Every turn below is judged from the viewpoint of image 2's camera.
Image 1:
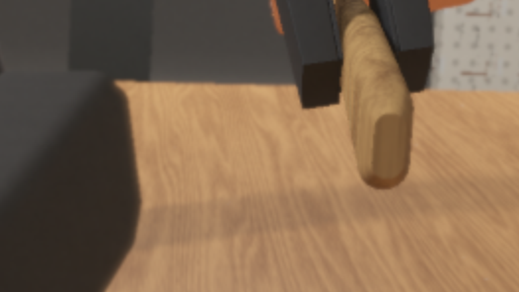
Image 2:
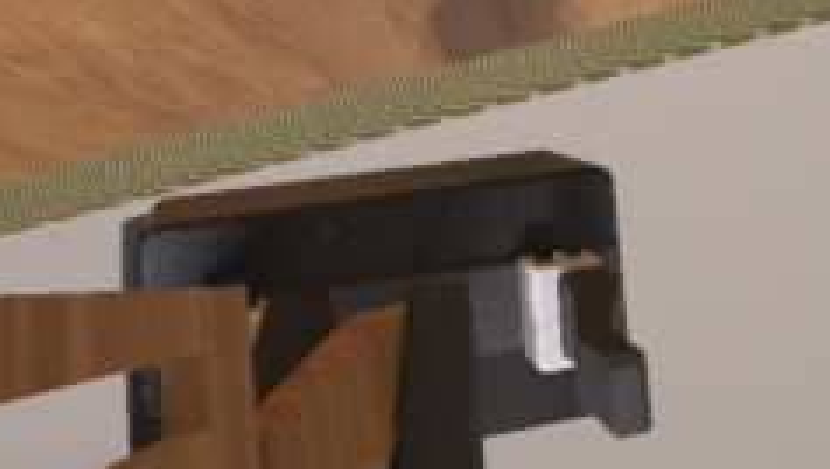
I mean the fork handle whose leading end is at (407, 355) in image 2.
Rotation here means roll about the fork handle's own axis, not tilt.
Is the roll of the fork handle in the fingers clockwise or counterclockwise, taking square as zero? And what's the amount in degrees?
Counterclockwise, 10°

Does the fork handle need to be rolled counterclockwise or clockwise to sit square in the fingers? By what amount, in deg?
Clockwise, 10°
